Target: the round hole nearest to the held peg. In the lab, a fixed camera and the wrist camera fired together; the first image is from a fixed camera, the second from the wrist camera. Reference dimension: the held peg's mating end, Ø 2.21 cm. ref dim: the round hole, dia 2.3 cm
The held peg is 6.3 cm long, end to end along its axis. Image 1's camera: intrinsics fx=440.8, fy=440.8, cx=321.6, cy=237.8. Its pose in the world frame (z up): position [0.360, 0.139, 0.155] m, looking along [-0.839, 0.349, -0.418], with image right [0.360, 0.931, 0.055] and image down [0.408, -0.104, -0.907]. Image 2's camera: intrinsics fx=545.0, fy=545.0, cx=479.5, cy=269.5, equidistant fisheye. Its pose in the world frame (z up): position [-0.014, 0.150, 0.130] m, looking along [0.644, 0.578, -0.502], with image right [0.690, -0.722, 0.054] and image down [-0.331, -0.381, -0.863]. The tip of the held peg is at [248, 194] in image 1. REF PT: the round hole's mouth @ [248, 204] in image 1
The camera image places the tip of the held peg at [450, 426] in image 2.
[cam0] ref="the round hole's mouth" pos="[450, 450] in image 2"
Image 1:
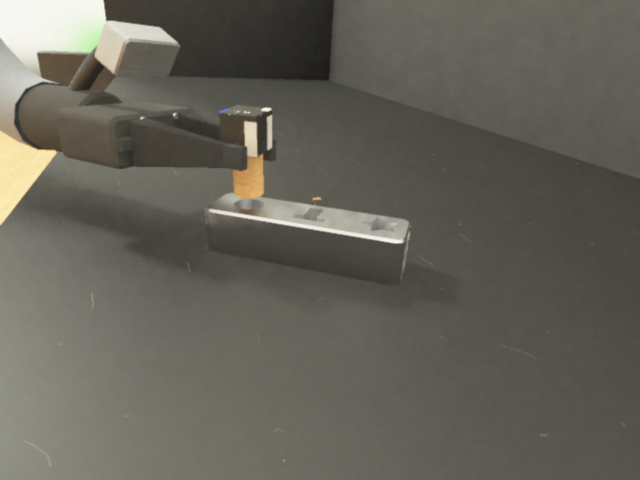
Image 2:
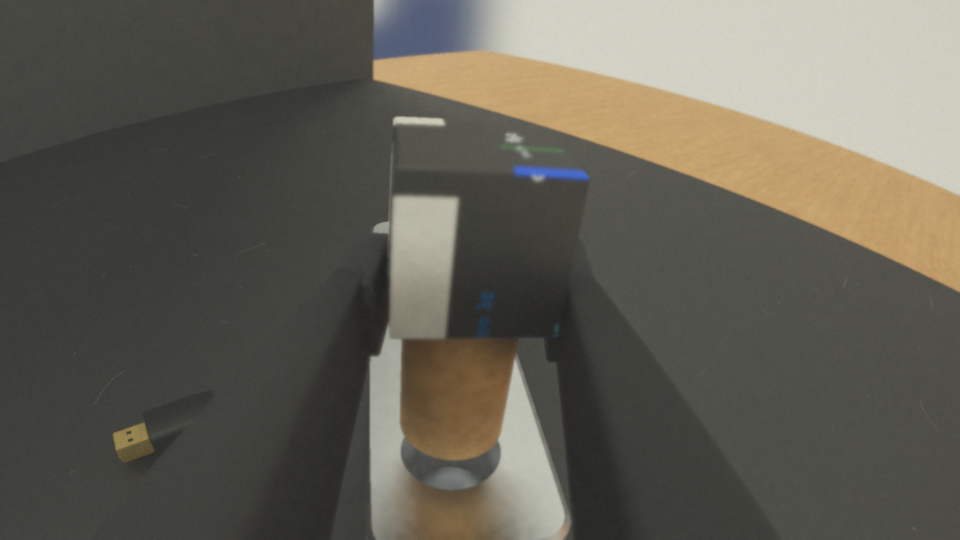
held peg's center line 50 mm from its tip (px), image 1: [246, 128]
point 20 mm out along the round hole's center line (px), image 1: [248, 179]
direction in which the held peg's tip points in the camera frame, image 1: [-0.05, 0.88, 0.46]
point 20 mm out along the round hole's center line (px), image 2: [452, 386]
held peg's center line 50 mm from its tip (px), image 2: [472, 214]
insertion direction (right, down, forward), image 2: [-0.05, 0.86, 0.50]
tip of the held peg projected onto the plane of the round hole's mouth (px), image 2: [449, 450]
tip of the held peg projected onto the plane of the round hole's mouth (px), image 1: [249, 203]
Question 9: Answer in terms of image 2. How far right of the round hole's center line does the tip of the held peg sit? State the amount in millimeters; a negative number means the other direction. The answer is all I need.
-0.2
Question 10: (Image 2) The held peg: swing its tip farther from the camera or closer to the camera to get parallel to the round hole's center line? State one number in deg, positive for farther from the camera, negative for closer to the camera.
+1
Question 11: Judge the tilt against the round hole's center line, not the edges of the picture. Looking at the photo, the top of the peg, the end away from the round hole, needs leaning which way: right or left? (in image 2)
left
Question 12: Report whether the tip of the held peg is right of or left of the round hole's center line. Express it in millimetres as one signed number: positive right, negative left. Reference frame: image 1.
+0.1
